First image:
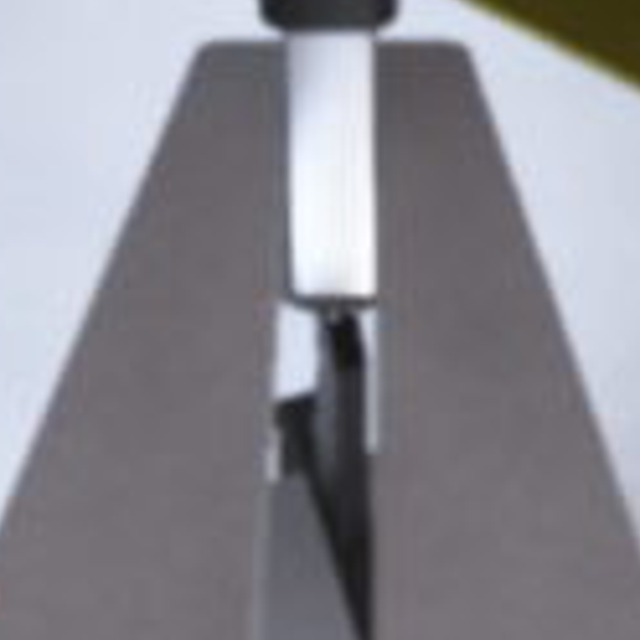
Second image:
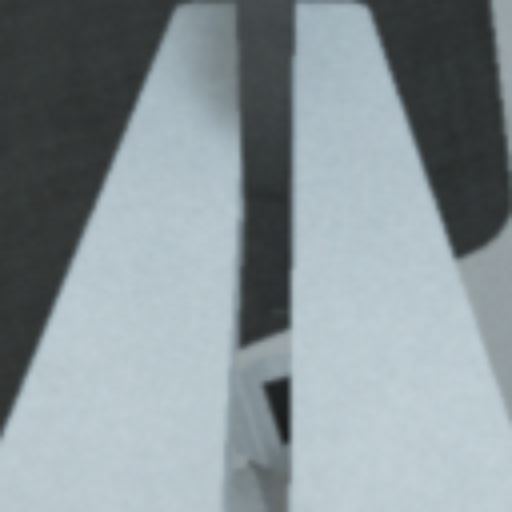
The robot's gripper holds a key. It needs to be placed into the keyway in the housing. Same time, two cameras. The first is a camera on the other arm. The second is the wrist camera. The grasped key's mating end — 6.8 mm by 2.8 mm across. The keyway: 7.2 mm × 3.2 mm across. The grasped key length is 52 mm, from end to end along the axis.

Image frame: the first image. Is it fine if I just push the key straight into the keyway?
Not yet. Roll the key 19 degrees counterclockwise, as seen from its tail end. Move the key 3.0 mm toward the camera. Then push it straight in.
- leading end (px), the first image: [338, 308]
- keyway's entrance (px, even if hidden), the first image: [335, 241]
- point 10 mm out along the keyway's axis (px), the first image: [337, 330]
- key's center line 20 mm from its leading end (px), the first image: [340, 467]
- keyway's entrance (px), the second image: [286, 409]
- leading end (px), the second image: [276, 303]
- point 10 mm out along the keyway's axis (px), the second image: [285, 339]
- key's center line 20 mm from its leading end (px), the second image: [273, 149]
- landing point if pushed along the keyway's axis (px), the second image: [277, 384]
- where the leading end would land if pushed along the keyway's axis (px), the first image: [336, 208]
